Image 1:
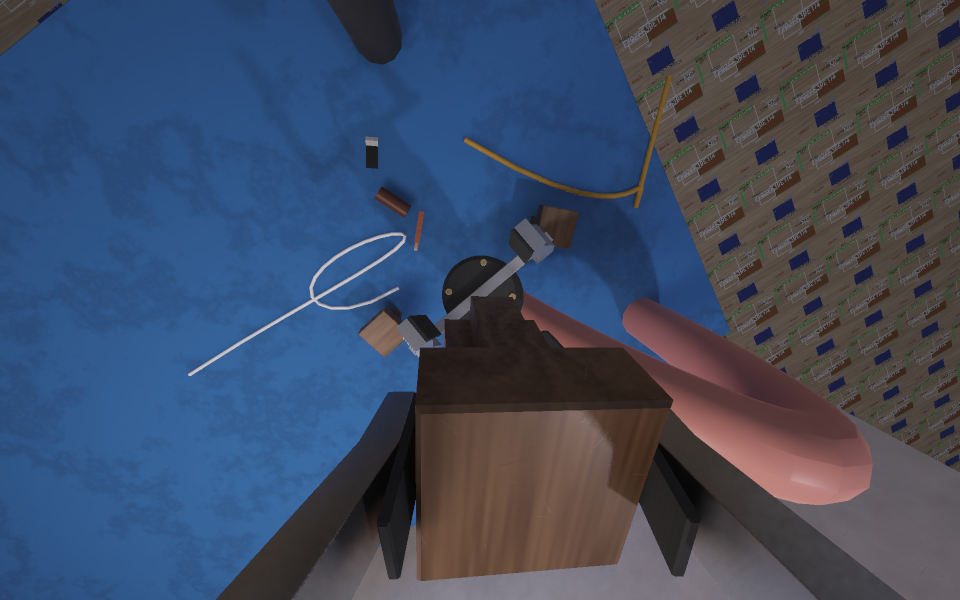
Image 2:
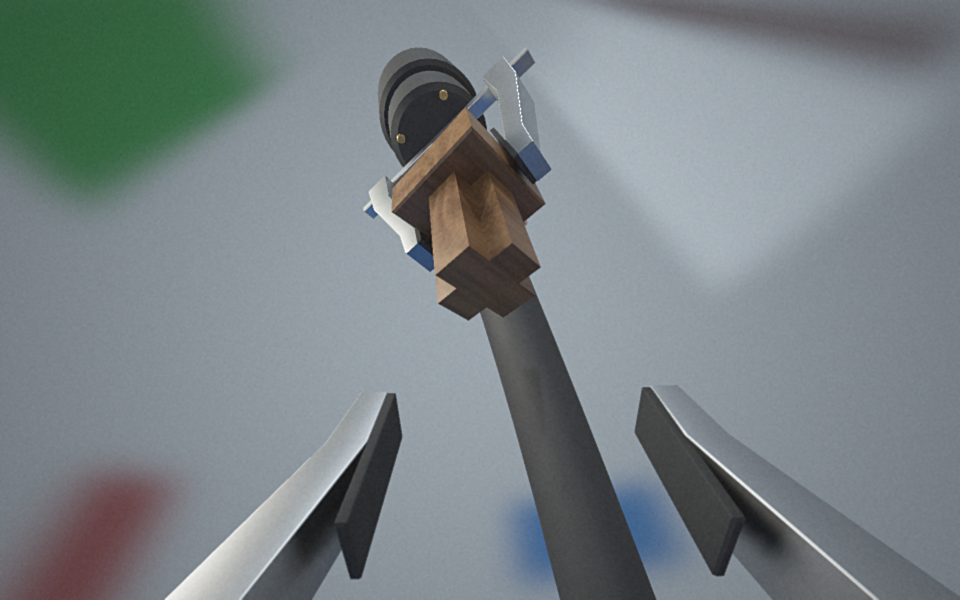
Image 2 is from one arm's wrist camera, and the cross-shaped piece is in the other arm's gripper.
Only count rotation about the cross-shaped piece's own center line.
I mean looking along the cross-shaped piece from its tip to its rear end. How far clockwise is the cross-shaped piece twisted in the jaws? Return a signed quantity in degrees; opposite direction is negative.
-5.9
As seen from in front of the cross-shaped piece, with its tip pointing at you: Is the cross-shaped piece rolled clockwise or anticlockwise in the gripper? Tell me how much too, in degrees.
5.9 deg anticlockwise
